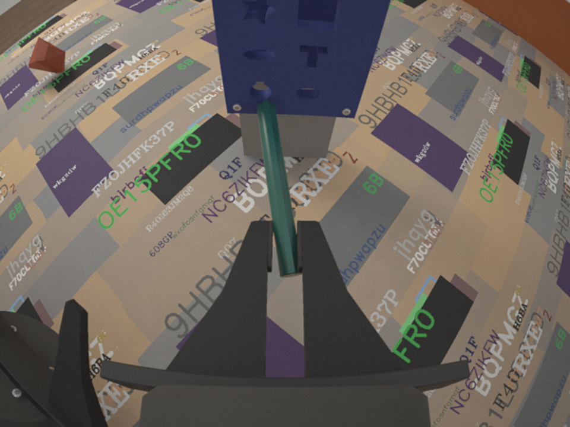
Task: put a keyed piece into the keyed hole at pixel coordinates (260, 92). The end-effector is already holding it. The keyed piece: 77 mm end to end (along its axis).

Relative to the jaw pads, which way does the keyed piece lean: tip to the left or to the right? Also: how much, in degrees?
left, 8°

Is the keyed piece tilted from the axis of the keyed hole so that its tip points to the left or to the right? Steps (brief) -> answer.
Tip at [265, 107]
50 mm back along its center line: [281, 207]
If it were straight, that would be at [260, 202]
The difference has a component of 21.7 px to the right
At about 2.59 px/mm, that's 21.7 / 2.59 = 8.4 mm
Its back end leans asin(8.4 / 50) = 10° that way, so its tip points to the left
=> left

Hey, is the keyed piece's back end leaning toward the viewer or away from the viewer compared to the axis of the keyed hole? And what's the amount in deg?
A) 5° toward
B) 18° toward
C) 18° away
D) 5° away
D

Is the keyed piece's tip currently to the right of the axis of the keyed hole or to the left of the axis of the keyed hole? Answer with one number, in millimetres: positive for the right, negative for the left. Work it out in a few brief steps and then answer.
Tip at [265, 107], keyed hole at [260, 92]
Gap along the axis ≈ 1.9 mm
Pushed straight in, it lands at [266, 104]
Its miss has a component of 6.8 px to the right
Scale that way ≈ 2.18 px/mm
Offset = 6.8 / 2.18 = 3.1 mm
=> +3.1

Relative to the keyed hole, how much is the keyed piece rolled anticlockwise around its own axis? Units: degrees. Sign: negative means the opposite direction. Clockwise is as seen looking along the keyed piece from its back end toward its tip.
+2

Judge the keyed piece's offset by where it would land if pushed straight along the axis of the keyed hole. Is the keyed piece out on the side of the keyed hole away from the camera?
Yes

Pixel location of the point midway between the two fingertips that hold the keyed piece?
[285, 223]

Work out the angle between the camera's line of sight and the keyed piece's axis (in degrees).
52°

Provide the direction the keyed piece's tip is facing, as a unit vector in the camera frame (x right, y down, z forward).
[-0.15, -0.94, 0.31]

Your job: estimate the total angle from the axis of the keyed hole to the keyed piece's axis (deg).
11°
